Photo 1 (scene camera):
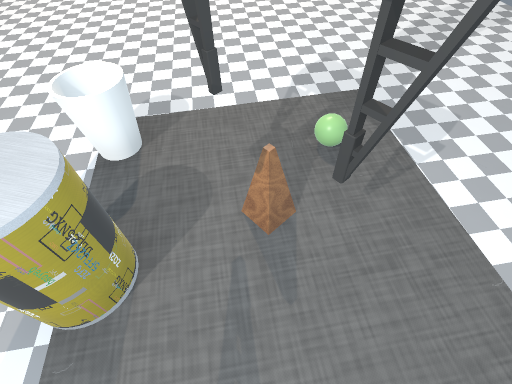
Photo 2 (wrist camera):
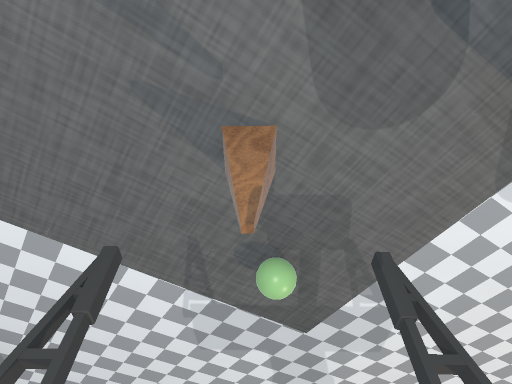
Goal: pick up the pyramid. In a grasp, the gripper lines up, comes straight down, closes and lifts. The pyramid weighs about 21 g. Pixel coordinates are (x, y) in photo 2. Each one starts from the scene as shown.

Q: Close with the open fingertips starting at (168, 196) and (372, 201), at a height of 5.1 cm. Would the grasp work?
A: Yes

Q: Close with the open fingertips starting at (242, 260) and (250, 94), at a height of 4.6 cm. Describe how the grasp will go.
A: It's held firmly, and lifts cleanly.

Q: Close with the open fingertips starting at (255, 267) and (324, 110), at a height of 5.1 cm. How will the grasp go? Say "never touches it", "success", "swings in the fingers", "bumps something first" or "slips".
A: never touches it

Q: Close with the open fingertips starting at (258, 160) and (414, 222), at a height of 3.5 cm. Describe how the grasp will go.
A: A finger hits the pyramid on the way in.

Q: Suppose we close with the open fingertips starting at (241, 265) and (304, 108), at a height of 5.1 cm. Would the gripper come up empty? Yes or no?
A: Yes

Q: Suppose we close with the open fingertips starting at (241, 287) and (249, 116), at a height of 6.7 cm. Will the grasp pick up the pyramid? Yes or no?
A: Yes

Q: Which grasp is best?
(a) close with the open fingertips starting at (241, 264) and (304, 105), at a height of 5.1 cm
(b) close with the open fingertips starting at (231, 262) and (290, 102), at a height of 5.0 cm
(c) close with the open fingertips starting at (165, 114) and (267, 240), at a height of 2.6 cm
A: (b)

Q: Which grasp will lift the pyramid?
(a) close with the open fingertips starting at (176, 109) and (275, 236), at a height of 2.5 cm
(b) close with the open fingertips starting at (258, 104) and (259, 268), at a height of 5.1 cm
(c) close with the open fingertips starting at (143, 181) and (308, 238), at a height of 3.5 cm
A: (b)

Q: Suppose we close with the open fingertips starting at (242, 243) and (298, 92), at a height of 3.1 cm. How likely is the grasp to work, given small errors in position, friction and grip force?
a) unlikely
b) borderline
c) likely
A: b
